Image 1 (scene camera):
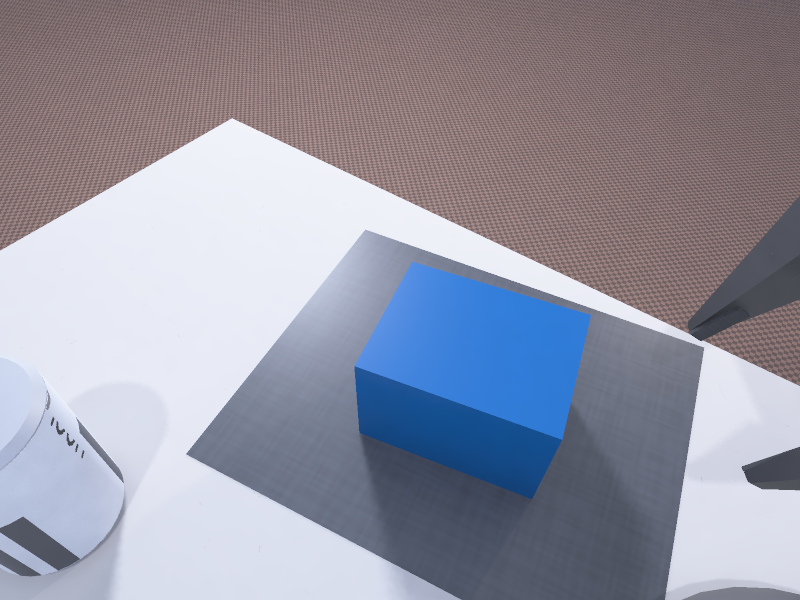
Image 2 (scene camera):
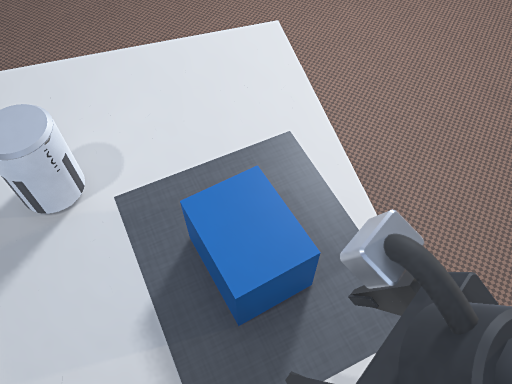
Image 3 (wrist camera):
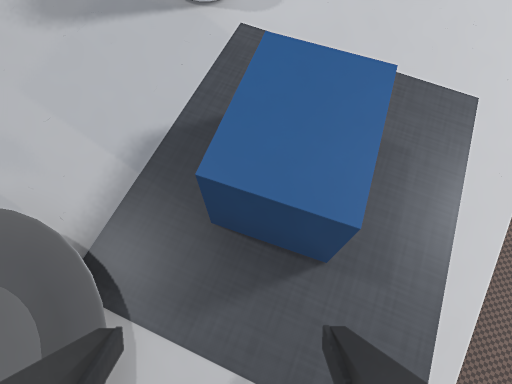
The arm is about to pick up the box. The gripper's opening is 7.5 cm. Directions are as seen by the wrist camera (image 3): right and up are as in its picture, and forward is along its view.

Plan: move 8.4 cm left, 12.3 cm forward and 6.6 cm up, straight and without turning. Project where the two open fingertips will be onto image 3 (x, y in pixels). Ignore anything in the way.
[80, 177] and [179, 177]

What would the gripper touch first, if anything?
The box
